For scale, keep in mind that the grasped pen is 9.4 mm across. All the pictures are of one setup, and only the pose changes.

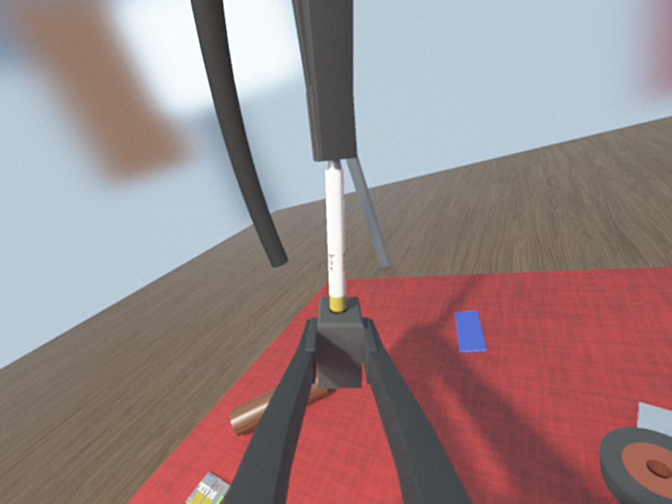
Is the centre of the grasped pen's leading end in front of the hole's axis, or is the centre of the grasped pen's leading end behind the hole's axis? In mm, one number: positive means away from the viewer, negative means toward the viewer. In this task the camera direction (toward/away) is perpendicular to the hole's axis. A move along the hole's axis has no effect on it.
-0.3
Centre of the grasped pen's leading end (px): (338, 308)

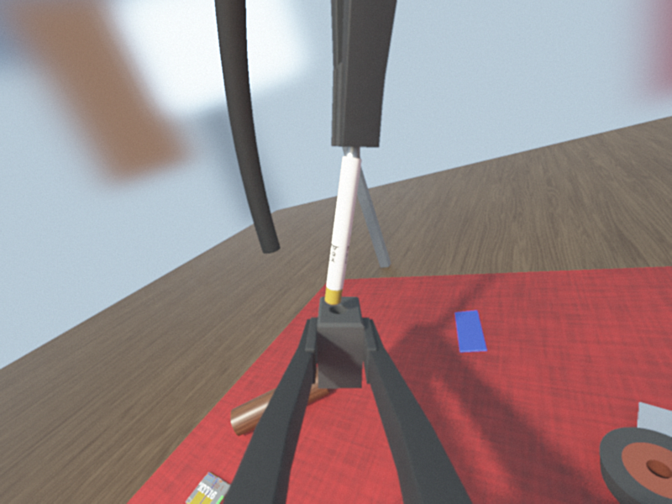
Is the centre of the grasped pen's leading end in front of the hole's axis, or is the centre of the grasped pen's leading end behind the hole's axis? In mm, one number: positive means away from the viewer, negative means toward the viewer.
-3.7
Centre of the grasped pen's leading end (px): (332, 301)

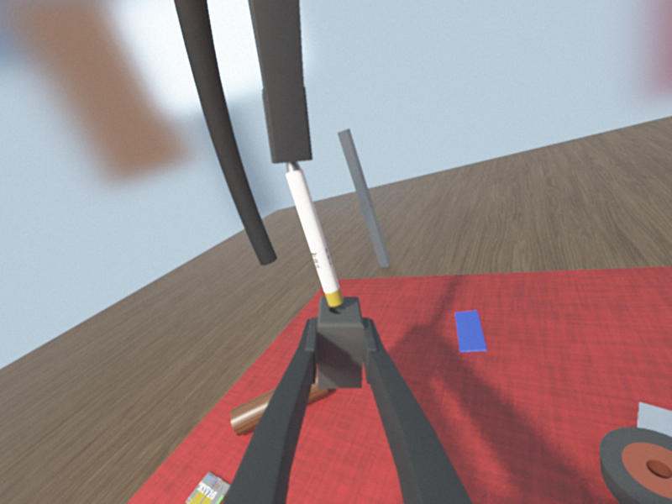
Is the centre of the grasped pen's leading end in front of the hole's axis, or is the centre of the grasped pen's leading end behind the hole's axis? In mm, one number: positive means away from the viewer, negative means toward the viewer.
2.0
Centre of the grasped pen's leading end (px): (336, 303)

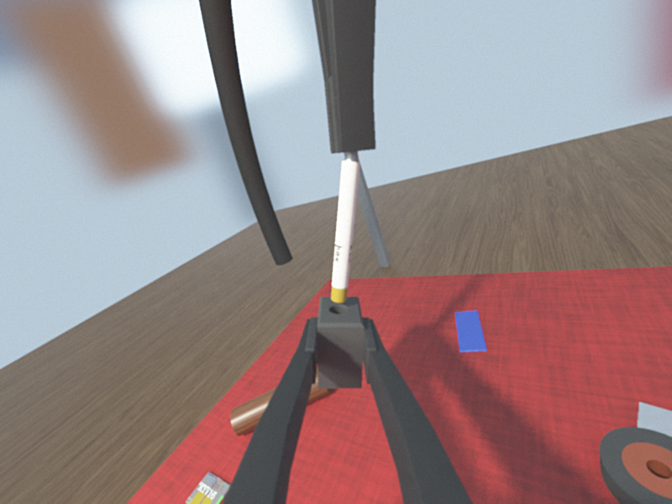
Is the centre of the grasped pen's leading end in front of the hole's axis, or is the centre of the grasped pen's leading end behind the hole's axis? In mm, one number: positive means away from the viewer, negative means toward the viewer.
2.5
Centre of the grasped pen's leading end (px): (338, 300)

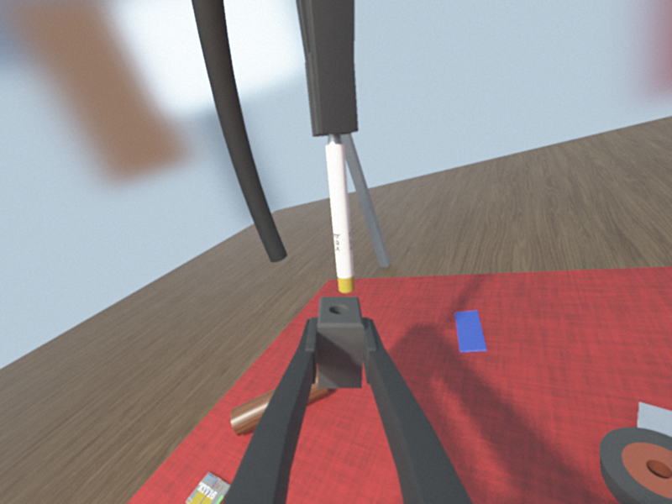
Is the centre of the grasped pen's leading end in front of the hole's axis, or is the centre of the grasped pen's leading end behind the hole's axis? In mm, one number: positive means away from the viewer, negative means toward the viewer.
-0.9
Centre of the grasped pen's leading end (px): (347, 290)

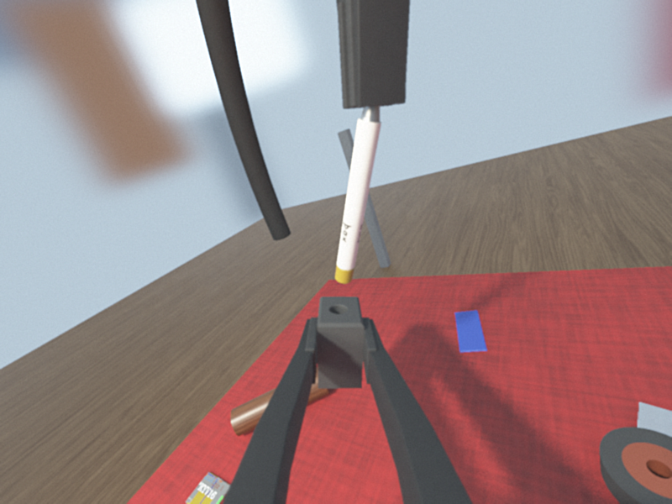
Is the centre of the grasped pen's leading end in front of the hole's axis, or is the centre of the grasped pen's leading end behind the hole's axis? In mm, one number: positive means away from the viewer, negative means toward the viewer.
-9.9
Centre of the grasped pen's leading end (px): (343, 279)
